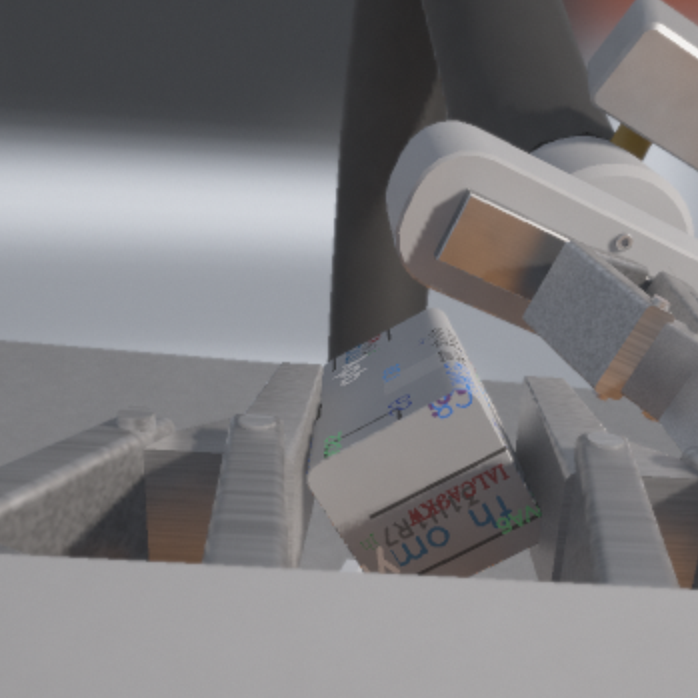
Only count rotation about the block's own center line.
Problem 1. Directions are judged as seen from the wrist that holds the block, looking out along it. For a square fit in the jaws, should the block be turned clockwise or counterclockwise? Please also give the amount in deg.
clockwise, 32°
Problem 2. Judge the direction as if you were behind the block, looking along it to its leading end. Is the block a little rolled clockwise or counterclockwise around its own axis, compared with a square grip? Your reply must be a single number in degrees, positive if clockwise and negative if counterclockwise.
-32
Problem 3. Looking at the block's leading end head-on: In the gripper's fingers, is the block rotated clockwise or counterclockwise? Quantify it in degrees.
clockwise, 32°
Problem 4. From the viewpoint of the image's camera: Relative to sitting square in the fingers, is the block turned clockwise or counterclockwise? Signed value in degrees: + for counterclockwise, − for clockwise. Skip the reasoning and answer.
32
